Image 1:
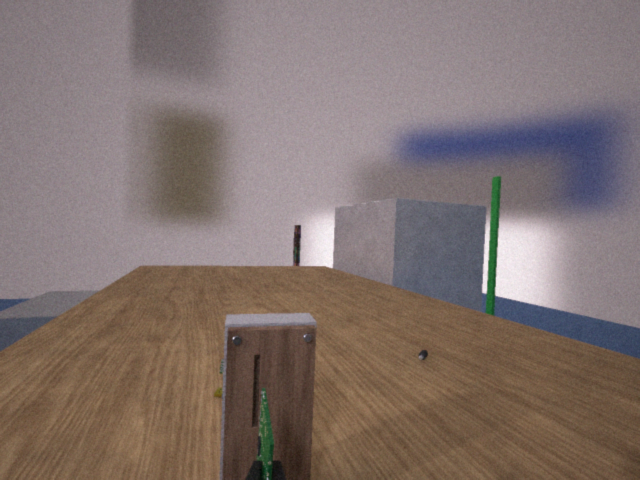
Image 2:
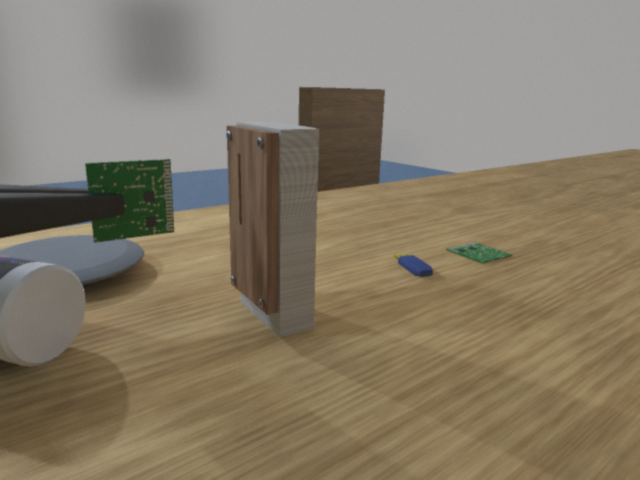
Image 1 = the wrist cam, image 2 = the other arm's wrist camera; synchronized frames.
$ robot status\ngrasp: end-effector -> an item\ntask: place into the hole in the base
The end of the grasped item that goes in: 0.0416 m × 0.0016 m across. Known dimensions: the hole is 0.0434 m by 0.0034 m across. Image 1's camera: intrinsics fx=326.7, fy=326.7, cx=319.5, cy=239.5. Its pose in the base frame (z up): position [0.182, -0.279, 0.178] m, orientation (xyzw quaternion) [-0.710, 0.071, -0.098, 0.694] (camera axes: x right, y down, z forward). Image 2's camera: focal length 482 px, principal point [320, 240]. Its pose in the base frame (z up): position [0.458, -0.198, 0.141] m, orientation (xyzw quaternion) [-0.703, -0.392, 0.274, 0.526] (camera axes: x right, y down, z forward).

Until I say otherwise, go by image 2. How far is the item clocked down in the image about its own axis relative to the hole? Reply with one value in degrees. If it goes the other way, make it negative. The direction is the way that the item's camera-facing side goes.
2
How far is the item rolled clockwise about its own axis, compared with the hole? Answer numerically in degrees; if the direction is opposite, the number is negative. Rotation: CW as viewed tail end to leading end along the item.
2
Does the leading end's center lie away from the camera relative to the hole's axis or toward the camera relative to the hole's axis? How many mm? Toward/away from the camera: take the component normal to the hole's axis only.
0 mm
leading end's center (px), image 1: [260, 431]
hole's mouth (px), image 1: [256, 391]
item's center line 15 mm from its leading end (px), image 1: [262, 451]
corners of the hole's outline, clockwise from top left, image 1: [254, 355], [260, 354], [257, 427], [252, 427]
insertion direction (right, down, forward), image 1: [-0.24, -0.03, 0.97]
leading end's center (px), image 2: [172, 196]
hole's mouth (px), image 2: [239, 190]
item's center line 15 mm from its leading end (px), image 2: [144, 198]
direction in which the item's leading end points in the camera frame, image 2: [0.84, -0.14, 0.52]
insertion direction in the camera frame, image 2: [0.84, -0.14, 0.52]
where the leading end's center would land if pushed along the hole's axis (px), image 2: [239, 190]
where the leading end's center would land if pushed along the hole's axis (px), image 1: [256, 390]
